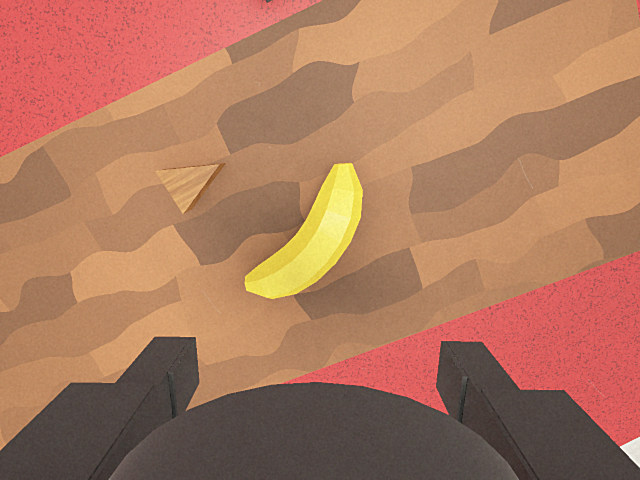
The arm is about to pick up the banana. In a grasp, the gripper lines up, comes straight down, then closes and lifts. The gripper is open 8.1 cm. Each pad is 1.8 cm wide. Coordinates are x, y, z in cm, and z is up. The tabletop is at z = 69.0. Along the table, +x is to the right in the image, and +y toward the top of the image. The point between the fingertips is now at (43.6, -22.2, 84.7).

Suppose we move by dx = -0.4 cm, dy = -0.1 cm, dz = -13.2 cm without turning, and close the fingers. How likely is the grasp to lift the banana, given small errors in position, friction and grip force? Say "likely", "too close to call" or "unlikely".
unlikely

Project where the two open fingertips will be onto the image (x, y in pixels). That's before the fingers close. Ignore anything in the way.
(254, 249) and (372, 251)

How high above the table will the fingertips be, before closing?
2.5 cm
